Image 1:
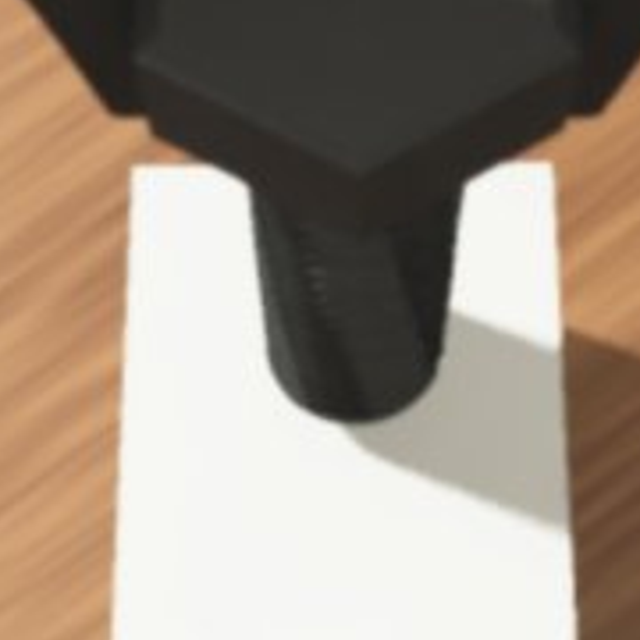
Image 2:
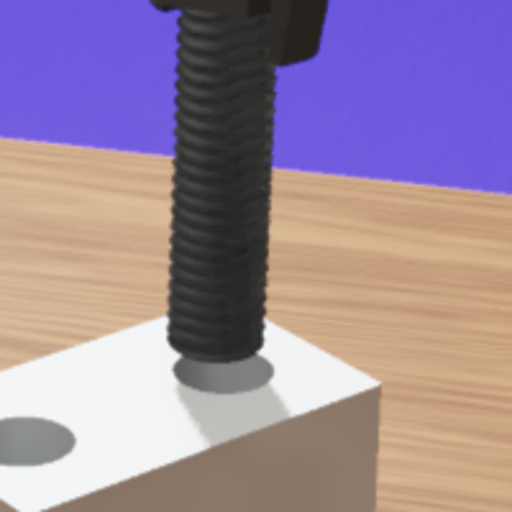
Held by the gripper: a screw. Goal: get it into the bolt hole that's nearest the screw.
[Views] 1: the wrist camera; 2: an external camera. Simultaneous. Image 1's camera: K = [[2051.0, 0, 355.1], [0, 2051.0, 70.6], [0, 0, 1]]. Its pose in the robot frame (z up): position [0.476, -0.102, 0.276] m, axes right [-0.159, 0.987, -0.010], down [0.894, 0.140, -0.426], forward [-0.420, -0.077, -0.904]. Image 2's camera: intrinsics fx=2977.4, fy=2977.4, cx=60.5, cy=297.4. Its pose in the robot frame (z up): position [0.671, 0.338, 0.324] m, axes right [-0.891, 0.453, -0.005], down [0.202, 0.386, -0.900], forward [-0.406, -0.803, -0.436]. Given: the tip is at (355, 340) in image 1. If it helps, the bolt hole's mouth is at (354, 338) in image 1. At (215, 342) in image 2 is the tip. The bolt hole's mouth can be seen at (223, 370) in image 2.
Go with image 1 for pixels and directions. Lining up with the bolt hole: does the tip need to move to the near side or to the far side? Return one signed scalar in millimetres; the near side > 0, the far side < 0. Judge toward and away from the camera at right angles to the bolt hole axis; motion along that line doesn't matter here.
-2.4

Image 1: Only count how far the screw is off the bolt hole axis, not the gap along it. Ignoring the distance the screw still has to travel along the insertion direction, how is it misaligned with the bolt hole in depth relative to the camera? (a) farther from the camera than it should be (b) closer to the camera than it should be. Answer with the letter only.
b

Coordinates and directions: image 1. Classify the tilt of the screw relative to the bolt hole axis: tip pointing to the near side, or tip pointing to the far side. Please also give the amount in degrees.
1° to the near side
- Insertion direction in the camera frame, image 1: [0.01, 0.43, 0.90]
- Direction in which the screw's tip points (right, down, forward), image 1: [0.00, 0.44, 0.90]
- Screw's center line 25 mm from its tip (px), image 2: (219, 226)
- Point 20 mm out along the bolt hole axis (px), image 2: (225, 279)
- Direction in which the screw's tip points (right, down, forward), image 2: [-0.01, 0.90, 0.43]
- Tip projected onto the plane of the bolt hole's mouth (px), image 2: (214, 373)
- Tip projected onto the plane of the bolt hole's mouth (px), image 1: (356, 358)

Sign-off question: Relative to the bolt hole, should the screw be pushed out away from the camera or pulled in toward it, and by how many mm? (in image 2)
Out away from the camera, 1.7 mm
